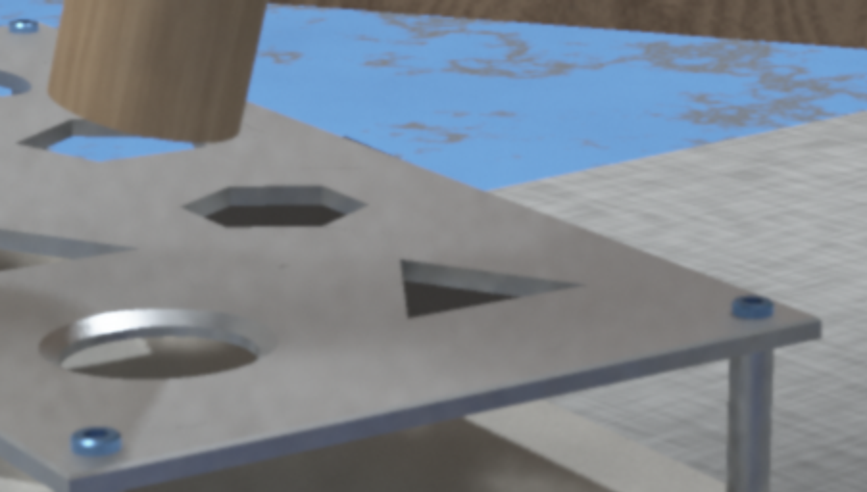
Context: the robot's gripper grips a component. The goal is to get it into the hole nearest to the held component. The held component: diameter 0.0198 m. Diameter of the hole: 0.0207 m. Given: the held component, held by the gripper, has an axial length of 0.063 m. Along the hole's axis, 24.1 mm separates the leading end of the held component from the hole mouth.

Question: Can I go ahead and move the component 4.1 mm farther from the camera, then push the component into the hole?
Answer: No. That move goes the wrong way. Swing the component's back end 13° left and 4° farther from the camera, pivoting on its lower end. Shift the component 4.1 mm closer to the camera. Then slide it straight in.
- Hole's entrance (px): (159, 343)
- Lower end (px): (144, 109)
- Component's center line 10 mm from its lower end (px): (163, 17)
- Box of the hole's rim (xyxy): [58, 314, 258, 373]
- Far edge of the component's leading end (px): (144, 83)
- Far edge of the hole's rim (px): (158, 314)
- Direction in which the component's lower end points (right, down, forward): [-0.27, 0.90, 0.33]
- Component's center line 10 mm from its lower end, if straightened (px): (139, 13)
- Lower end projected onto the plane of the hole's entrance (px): (155, 331)
